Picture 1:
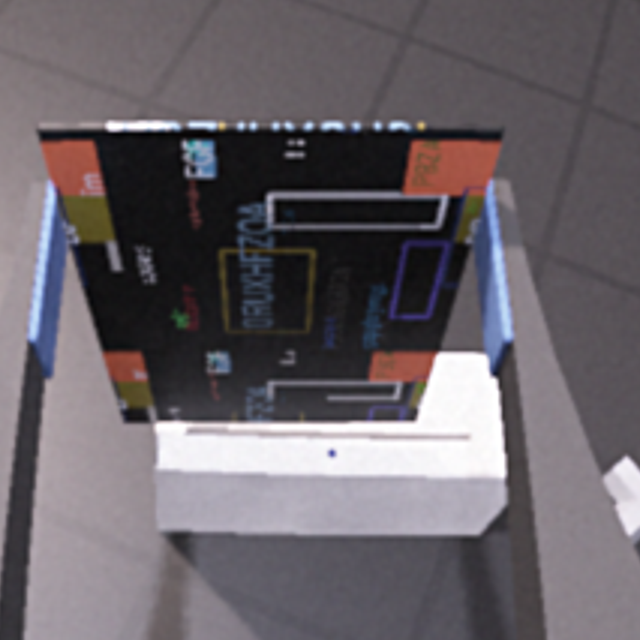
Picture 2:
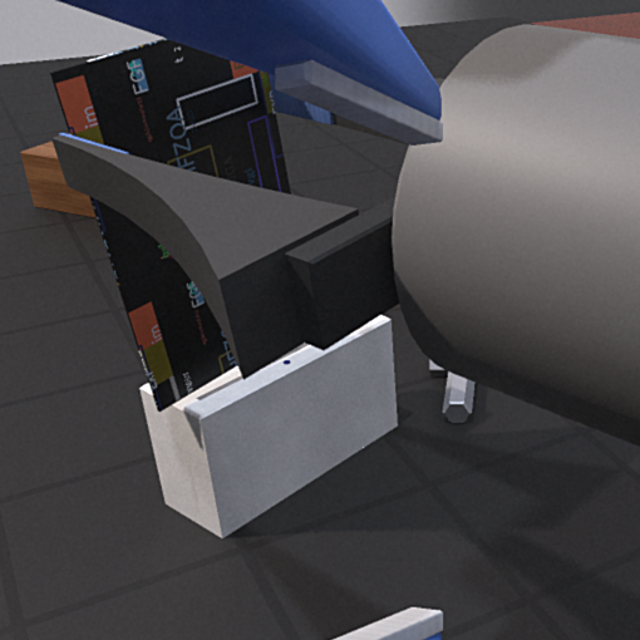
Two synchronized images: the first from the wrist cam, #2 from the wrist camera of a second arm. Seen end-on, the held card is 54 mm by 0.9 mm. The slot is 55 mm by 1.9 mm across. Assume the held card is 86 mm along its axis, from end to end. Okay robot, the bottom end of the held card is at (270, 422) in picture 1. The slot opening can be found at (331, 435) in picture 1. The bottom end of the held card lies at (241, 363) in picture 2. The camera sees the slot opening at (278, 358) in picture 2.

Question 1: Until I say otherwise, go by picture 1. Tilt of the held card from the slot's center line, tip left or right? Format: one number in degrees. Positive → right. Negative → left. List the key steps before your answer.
Tip at (270, 422)
50 mm back along its center line: (270, 285)
If it were straight, that would be at (300, 287)
The difference has a component of 29.4 px left
At about 7.05 px/mm, that's 29.4 / 7.05 = 4.2 mm
Its top leans asin(4.2 / 50) = 5° that way, so its tip points right
Answer: +5
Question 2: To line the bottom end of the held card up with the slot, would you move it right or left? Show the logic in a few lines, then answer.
Tip at (270, 422), slot at (331, 435)
Gap along the axis ≈ 3.7 mm
Pushed straight in, it lands at (268, 430)
Its miss has a component of 61.4 px left
Scale that way ≈ 5.35 px/mm
Offset = 61.4 / 5.35 = 11.5 mm
Answer: right
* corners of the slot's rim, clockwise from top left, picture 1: (186, 425), (470, 433), (471, 442), (186, 435)
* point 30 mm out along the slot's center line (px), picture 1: (356, 366)
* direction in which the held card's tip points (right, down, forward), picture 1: [0.00, 0.54, 0.84]
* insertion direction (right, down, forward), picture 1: [-0.09, 0.53, 0.84]
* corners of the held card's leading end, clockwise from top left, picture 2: (162, 408), (309, 321), (311, 322), (164, 410)
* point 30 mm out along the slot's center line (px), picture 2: (264, 261)
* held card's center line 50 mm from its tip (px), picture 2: (199, 191)
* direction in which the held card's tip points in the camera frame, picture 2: [0.04, 0.83, 0.56]
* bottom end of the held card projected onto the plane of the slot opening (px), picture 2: (243, 374)
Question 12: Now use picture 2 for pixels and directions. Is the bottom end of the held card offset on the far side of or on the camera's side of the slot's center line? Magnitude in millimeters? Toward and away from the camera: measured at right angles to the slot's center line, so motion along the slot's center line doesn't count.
camera's side, 6.5 mm
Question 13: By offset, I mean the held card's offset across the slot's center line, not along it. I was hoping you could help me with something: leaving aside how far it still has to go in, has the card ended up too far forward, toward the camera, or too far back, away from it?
forward
